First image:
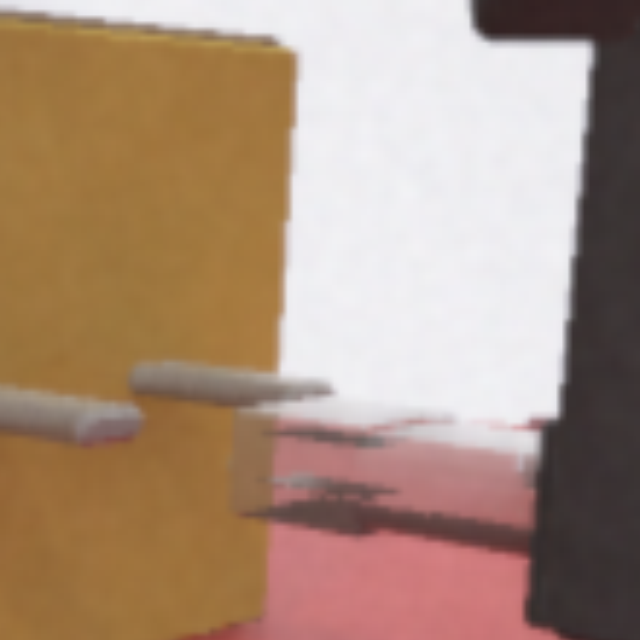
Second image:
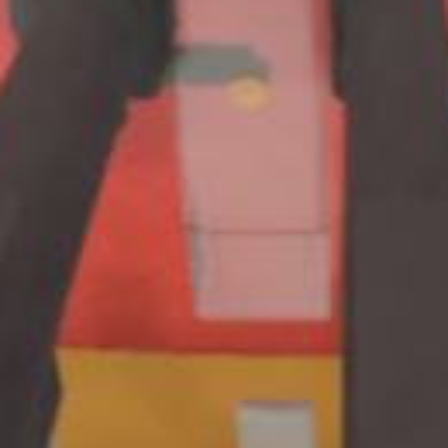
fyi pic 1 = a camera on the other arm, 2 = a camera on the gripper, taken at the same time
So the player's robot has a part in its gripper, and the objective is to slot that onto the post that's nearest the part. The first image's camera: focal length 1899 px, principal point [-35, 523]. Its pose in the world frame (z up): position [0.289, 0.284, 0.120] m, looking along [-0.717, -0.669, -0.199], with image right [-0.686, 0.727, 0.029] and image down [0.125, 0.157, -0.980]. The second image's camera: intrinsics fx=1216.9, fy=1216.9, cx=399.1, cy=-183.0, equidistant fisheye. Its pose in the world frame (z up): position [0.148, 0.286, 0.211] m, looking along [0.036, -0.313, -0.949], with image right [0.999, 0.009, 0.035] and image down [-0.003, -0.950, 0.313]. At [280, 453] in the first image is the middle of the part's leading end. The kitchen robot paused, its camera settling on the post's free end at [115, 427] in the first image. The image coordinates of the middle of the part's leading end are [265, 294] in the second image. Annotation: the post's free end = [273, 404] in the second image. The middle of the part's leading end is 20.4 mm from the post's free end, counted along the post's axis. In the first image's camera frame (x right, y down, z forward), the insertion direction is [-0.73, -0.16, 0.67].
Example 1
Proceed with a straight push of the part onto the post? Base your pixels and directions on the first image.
Yes. It's lined up and straight, so push it straight on.
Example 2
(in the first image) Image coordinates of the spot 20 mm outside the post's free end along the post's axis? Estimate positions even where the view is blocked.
[277, 452]
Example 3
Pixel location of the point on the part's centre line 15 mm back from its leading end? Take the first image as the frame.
[418, 475]
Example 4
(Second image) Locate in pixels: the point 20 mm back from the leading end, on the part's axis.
[257, 167]
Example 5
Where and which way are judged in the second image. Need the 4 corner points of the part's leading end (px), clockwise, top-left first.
[203, 269], [333, 270], [332, 321], [195, 319]
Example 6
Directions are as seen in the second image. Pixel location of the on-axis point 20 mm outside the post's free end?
[265, 297]
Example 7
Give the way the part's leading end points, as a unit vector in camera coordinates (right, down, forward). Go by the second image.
[-0.01, 0.95, 0.31]
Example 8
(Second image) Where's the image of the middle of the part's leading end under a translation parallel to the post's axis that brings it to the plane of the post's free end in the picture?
[273, 404]
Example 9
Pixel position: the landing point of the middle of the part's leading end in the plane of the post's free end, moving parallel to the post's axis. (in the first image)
[115, 427]
